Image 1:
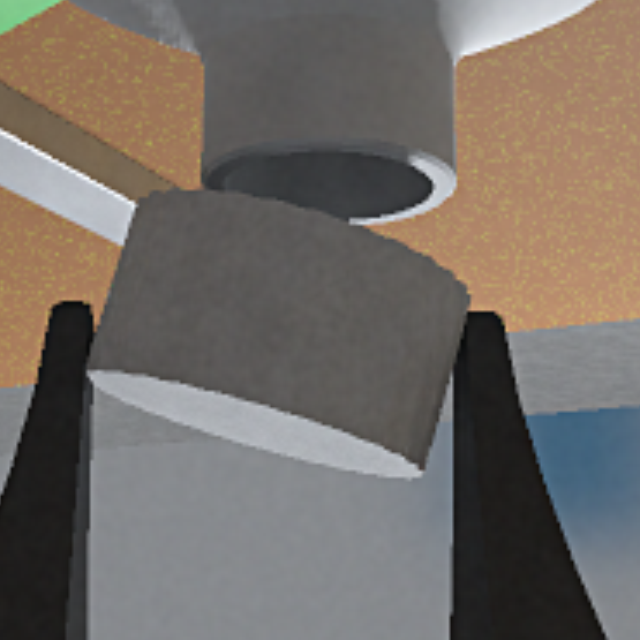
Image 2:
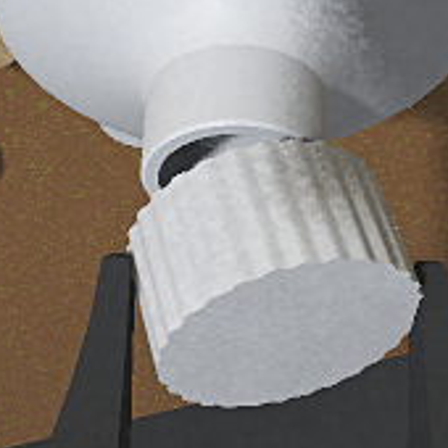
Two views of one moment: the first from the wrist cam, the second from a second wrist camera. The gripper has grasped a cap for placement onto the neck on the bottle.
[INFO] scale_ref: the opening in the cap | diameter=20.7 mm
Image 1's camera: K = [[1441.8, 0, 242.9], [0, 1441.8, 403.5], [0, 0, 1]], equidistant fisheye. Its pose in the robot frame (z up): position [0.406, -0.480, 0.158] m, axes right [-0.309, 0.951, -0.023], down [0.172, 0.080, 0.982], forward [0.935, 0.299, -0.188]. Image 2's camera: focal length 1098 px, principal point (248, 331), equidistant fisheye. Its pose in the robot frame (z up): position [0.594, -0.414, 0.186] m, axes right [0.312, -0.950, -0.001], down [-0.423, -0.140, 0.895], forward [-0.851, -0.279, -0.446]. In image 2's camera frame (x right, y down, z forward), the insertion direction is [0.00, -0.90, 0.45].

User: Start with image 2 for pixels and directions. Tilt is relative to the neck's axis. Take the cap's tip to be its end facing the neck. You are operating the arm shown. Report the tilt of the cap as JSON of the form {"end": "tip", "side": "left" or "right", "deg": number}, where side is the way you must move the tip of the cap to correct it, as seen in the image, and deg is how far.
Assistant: {"end": "tip", "side": "right", "deg": 15}

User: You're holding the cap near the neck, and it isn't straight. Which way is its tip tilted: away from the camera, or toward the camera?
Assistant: away

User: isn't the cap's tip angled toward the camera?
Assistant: no

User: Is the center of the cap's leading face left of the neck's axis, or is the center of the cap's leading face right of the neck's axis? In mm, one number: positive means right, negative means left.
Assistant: 1.9
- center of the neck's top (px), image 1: (328, 188)
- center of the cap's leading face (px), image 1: (302, 255)
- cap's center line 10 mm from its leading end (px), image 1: (266, 380)
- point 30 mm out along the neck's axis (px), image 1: (323, 580)
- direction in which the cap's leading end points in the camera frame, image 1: [0.28, -0.95, 0.13]
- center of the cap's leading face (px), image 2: (254, 225)
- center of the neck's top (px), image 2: (235, 180)
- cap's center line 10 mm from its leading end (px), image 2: (281, 307)
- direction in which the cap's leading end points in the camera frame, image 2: [-0.26, -0.84, 0.47]
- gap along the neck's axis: 5.5 mm
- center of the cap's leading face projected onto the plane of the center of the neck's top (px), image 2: (254, 180)
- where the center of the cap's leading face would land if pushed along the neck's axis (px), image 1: (303, 187)
